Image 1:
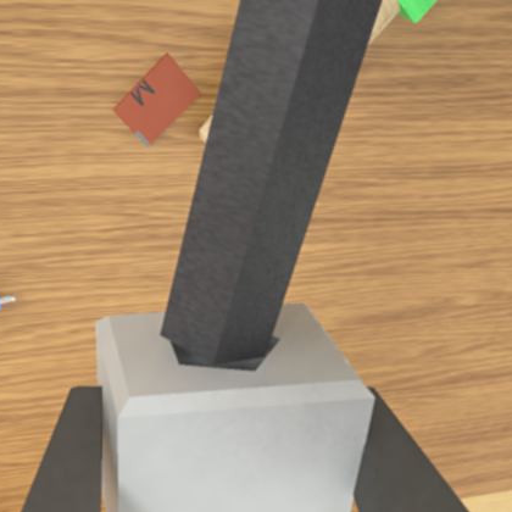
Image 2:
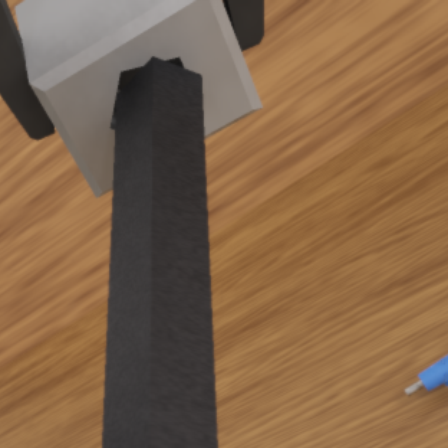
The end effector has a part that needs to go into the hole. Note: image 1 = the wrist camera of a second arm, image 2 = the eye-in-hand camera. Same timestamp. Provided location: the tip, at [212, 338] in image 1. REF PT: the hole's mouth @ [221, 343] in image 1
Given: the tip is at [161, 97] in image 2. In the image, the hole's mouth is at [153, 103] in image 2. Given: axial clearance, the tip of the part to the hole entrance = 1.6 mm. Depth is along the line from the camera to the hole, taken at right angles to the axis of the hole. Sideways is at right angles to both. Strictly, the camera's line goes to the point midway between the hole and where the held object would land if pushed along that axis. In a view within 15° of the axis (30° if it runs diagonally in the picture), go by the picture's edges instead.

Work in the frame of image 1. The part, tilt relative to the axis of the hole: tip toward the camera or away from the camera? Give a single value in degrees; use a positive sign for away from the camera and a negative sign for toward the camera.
-2.7

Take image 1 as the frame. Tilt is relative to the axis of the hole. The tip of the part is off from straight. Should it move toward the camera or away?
away

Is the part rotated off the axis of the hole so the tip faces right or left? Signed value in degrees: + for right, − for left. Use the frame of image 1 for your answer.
-10.7
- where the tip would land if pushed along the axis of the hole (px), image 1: [211, 347]

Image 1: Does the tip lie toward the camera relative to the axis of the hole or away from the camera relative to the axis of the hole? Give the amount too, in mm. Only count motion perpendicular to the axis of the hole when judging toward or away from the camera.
toward, 1.6 mm

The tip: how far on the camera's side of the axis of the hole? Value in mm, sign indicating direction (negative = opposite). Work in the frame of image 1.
+1.6
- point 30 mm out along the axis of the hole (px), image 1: [235, 155]
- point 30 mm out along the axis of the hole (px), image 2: [182, 185]
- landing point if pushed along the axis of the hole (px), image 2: [159, 93]
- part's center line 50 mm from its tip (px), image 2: [161, 268]
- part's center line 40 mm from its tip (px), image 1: [287, 71]
